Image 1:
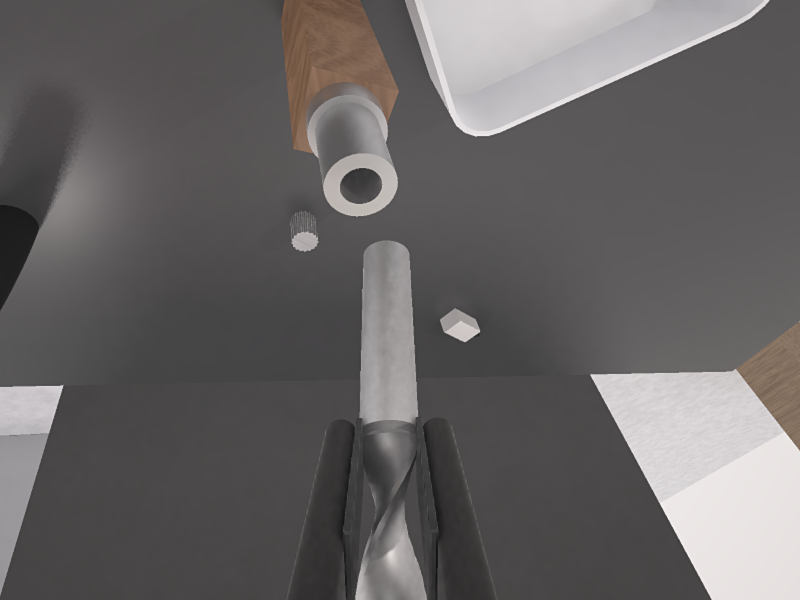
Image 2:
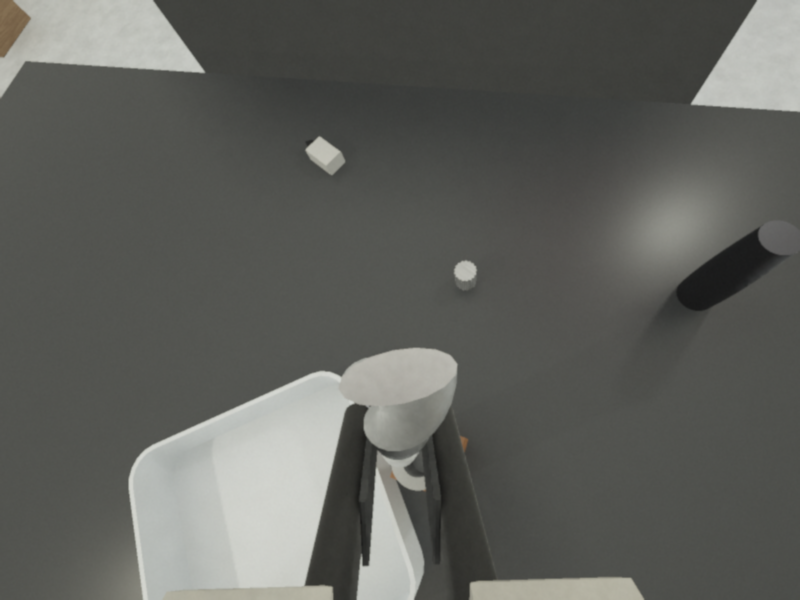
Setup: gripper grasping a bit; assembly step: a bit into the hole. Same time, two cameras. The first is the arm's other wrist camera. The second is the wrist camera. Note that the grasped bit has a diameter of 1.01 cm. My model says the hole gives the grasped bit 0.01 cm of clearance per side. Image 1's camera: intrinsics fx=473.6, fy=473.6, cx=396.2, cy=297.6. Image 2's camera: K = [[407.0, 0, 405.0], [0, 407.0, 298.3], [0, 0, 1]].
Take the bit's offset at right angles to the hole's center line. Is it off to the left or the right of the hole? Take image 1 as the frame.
right

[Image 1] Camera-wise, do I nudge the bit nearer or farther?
nearer

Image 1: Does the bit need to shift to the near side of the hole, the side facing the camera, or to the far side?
near

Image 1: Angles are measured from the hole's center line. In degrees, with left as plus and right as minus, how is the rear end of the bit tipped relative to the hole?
+10°

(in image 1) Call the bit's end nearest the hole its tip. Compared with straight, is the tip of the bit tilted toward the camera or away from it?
The tip is tilted 3° toward the camera.

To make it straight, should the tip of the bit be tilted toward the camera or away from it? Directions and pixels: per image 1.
The tip should be tilted 3° away from the camera.

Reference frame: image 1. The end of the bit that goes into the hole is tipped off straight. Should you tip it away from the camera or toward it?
away
